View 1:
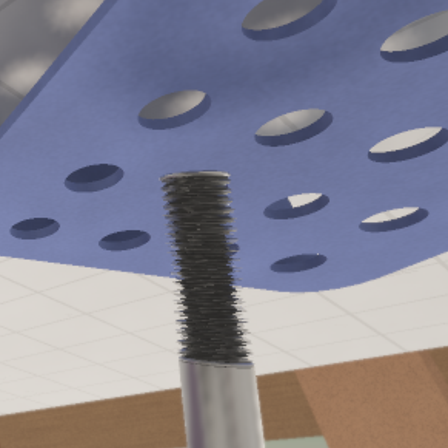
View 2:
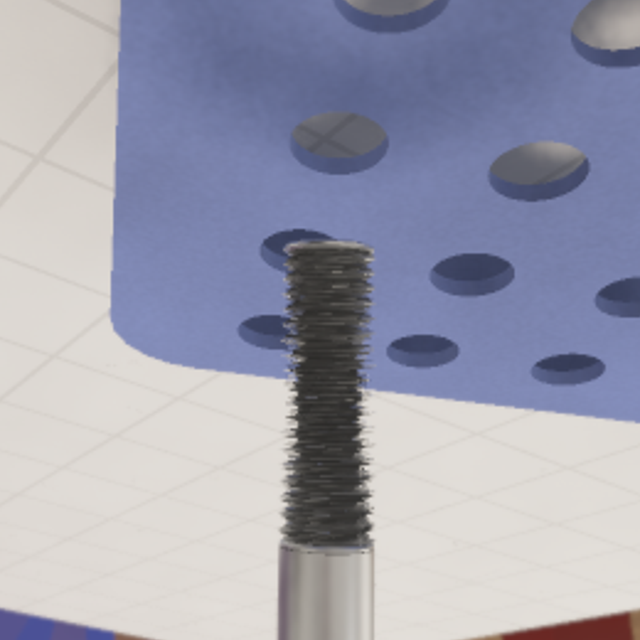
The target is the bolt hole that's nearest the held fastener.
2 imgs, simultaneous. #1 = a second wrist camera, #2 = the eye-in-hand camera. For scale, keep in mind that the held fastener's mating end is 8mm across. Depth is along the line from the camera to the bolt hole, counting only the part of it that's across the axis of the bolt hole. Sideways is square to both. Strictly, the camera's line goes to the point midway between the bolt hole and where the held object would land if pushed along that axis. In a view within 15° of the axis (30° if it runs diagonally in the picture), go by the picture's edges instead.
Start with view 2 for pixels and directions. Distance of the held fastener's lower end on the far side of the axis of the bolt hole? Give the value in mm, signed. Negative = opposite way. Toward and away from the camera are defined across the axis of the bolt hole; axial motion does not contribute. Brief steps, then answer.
View 2: leading end at [329, 246], bolt hole at [338, 144]
View 1: leading end at [193, 174], bolt hole at [173, 110]
Let g be the gap along the axis, d the offset away from view 2's camera, and s the offset to the right in view 2
s ≈ -0.6 mm
In view 2 it looks 8.7 mm out along the axis: 0.78 g + 0.63 d = 8.7
In view 1 it looks -0.8 mm across the axis (right is positive): -0.61 d + 0.79 s = -0.8
Solving: g = 10.7 mm, d = 0.5 mm
Answer: 0.5

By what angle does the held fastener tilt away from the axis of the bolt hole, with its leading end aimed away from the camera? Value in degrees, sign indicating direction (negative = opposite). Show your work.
If it were straight, the held fastener would be seen about 57° from end-on
It's seen about 81° from end-on
Its back end leans 81 - 57 = 24° farther from the camera, so its leading end points closer to the camera
Answer: -24

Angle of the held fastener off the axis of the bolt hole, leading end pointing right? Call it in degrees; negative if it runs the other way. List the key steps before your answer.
Leading end at [329, 246]
30 mm back along its center line: [325, 617]
If it were straight, that would be at [319, 616]
The difference has a component of 5.9 px right
At about 13.62 px/mm, that's 5.9 / 13.62 = 0.4 mm
Its back end leans asin(0.4 / 30) = 1° that way, so its leading end points left
Answer: -1
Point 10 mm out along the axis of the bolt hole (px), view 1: [198, 167]
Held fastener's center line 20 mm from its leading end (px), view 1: [211, 326]
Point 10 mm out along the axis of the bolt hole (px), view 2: [336, 235]
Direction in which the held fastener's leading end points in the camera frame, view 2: [0.03, -0.98, 0.18]
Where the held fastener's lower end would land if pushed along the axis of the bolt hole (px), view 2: [331, 147]
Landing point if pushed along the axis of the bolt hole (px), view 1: [167, 112]

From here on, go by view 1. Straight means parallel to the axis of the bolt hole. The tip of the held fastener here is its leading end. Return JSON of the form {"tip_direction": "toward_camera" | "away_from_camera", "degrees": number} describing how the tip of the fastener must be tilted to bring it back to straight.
{"tip_direction": "away_from_camera", "degrees": 20}

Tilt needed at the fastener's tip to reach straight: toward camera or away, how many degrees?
Away, 20°
